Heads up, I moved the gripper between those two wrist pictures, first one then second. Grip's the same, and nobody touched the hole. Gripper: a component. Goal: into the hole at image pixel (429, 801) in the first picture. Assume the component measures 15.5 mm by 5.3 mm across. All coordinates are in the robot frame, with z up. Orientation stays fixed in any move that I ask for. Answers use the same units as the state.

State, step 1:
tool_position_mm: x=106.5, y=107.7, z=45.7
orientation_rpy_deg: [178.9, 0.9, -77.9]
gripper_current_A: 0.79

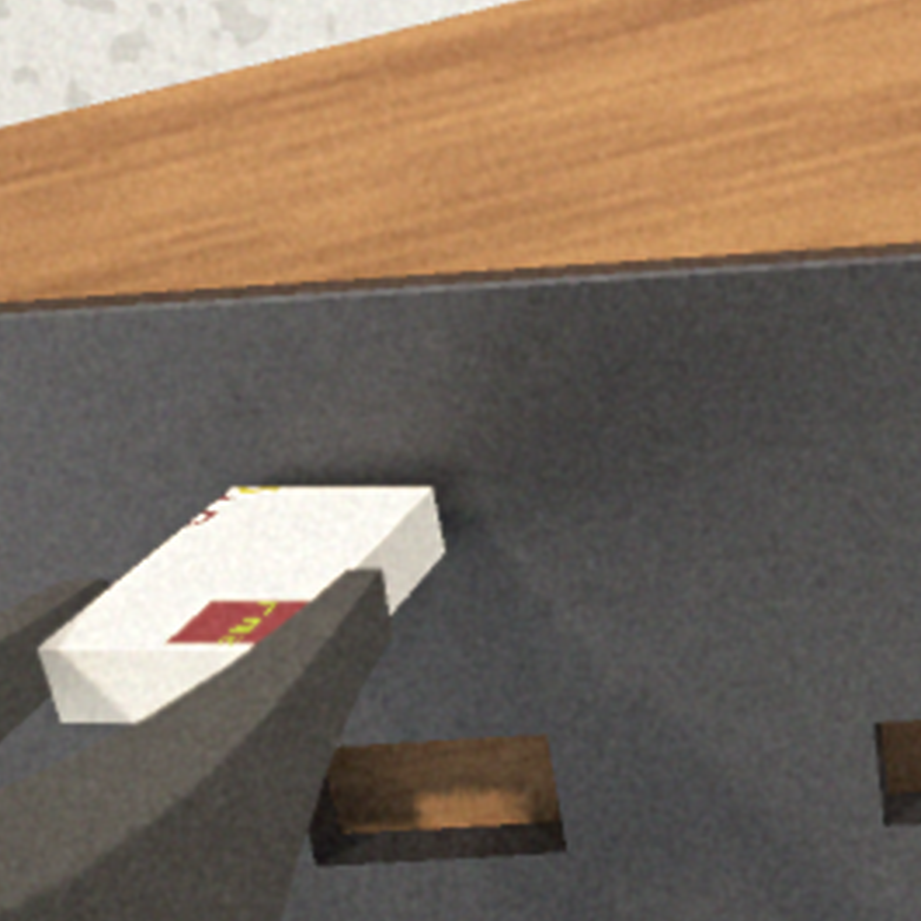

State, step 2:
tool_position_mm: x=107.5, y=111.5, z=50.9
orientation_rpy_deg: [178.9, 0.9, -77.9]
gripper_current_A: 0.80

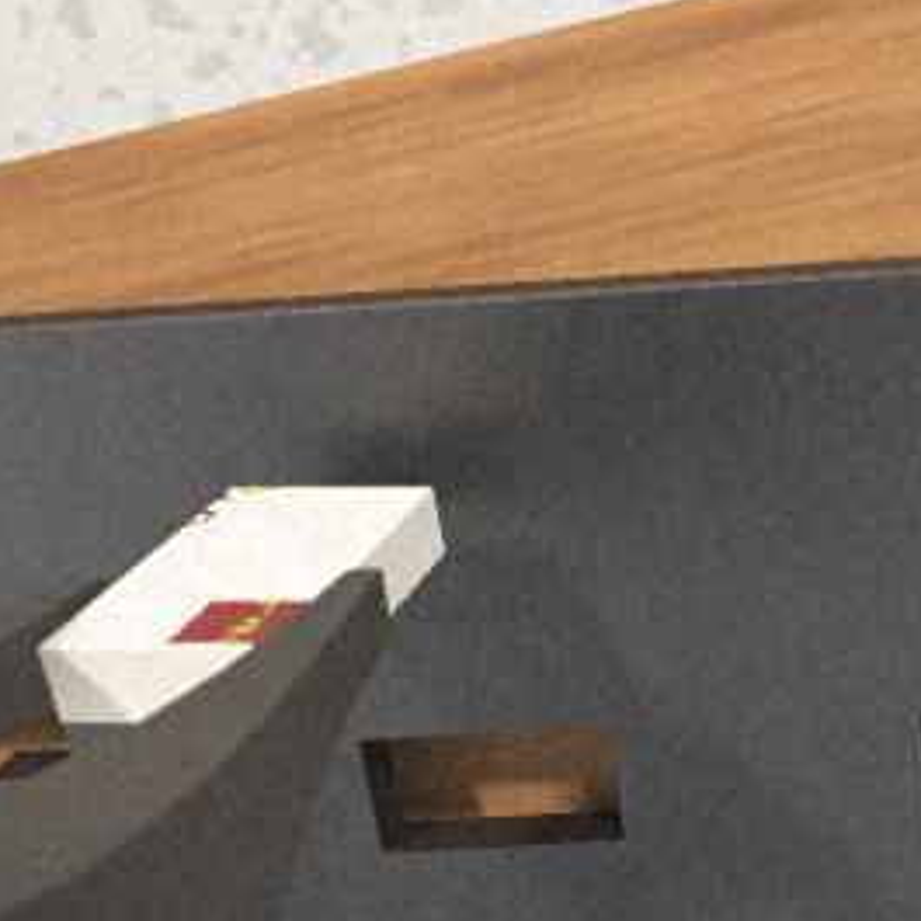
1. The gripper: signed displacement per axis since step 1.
x=1.0, y=3.8, z=5.2
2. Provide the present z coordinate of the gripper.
50.9
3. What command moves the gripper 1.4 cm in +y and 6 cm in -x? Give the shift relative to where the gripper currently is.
x=-60.0, y=14.0, z=0.0
